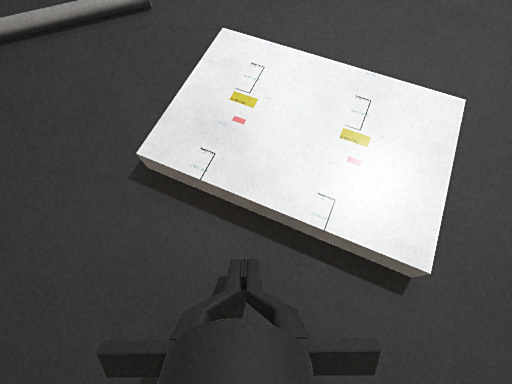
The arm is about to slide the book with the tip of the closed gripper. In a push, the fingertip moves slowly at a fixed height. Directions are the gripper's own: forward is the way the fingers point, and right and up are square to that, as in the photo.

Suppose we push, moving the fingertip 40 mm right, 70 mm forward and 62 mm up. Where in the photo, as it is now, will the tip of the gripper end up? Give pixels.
(300, 132)

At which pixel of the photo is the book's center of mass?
(303, 134)

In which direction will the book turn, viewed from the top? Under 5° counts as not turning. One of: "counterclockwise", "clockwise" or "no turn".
no turn

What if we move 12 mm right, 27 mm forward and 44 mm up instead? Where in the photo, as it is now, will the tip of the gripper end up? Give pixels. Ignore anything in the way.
(263, 180)

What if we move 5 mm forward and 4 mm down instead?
(245, 264)
